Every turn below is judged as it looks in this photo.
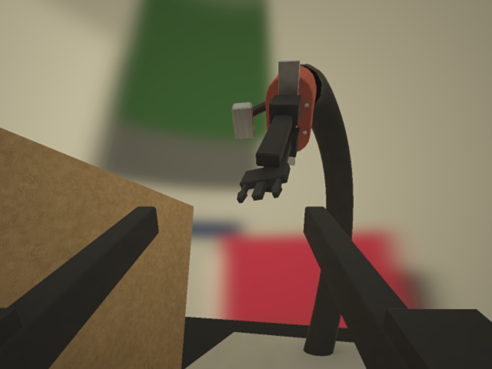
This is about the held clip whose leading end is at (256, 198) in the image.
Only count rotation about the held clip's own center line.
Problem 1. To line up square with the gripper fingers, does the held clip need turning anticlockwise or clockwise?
Clockwise
